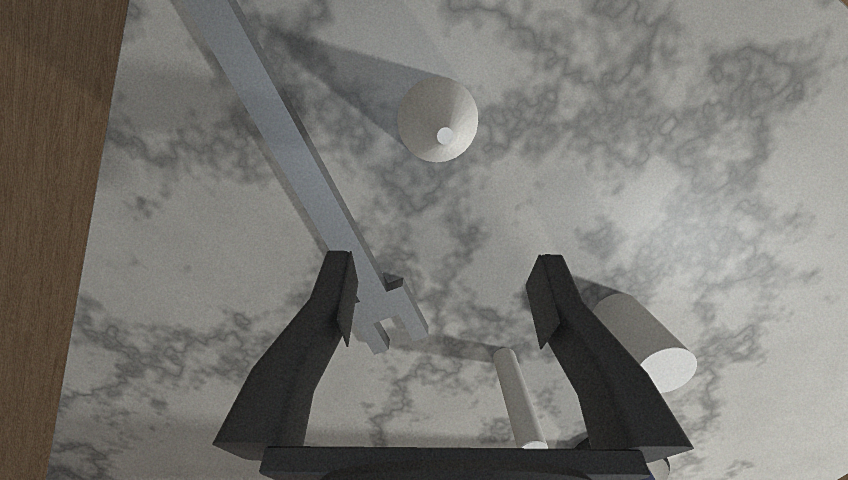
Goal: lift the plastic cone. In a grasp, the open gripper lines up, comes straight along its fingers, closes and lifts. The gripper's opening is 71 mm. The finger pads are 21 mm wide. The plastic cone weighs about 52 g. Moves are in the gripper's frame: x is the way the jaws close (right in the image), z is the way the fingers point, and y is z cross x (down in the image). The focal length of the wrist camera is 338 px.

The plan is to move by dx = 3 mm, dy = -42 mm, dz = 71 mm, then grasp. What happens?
It slips out as the fingers close.

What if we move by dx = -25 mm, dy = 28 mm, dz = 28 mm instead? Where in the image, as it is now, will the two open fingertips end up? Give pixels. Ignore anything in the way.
(322, 256) and (459, 258)

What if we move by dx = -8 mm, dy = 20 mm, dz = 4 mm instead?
(345, 287) and (501, 289)

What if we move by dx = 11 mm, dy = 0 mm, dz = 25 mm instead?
(386, 222) and (543, 225)

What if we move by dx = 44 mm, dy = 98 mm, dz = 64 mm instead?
(443, 278) and (538, 279)
